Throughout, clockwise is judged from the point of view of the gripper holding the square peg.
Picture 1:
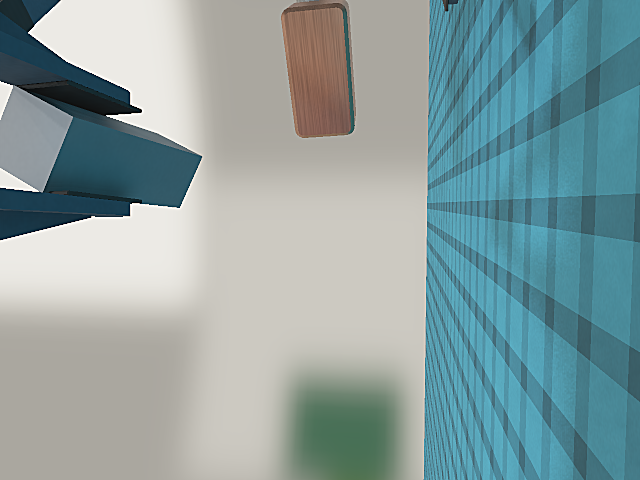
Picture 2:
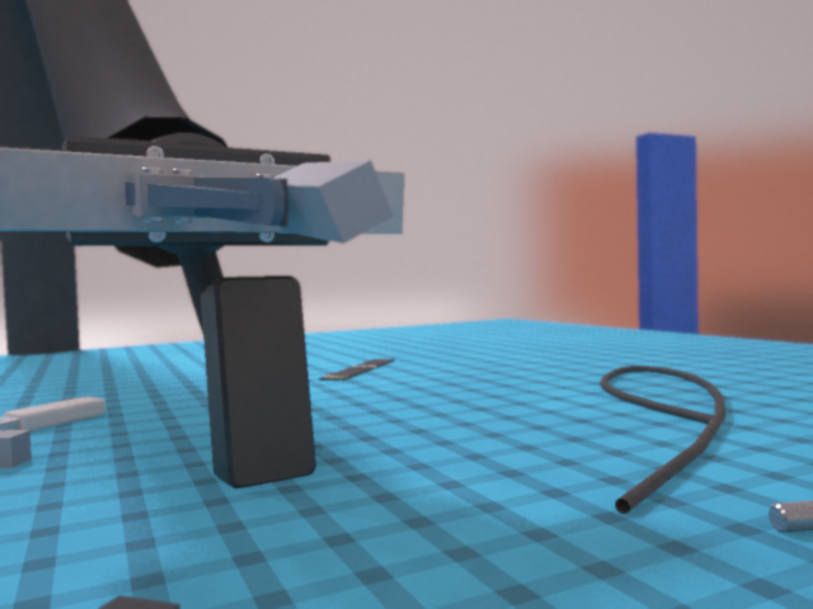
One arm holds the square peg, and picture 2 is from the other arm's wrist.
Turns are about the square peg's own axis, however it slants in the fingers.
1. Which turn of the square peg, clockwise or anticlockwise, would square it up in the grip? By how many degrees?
27° anticlockwise

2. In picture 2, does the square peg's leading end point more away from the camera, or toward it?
Toward
